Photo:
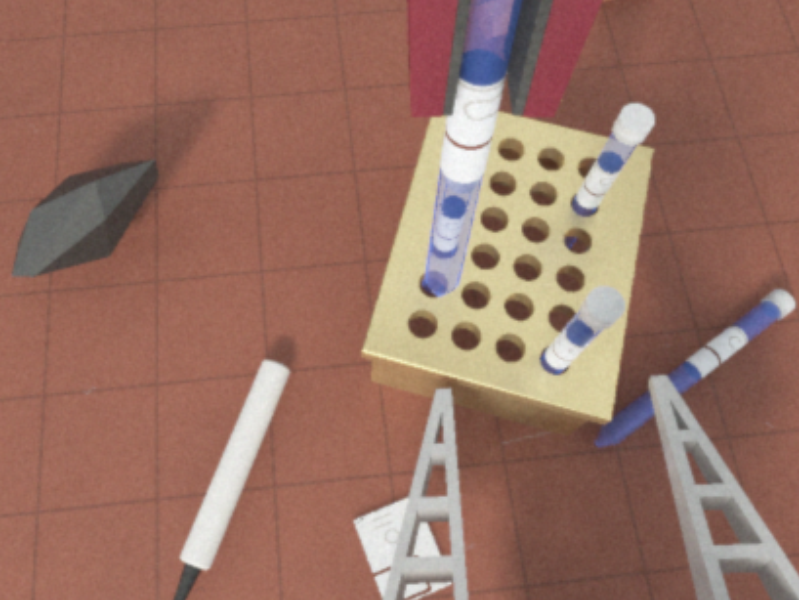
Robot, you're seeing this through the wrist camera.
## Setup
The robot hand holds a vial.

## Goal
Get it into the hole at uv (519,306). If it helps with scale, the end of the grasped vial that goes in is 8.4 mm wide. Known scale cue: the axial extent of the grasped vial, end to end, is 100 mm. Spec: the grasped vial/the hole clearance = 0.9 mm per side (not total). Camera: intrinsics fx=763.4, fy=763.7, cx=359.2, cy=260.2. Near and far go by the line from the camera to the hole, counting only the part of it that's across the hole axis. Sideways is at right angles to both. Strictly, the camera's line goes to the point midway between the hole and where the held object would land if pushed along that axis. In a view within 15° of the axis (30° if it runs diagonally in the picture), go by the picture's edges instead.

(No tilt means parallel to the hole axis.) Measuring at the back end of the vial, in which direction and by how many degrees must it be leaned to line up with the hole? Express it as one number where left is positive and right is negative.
-4°
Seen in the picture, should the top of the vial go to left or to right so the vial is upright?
right
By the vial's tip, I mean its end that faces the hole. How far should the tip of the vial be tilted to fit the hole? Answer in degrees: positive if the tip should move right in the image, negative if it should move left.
-4°
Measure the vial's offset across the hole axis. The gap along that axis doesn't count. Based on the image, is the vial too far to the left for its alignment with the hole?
Yes
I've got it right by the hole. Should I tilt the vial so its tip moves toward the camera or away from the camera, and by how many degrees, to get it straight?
Tip away from the camera, 8°
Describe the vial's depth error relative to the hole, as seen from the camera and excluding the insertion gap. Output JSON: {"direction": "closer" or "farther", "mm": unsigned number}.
{"direction": "closer", "mm": 35.3}
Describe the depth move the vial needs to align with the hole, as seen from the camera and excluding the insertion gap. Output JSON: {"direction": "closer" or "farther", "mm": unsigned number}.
{"direction": "farther", "mm": 35.3}
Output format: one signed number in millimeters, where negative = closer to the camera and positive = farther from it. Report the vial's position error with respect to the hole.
-35.3
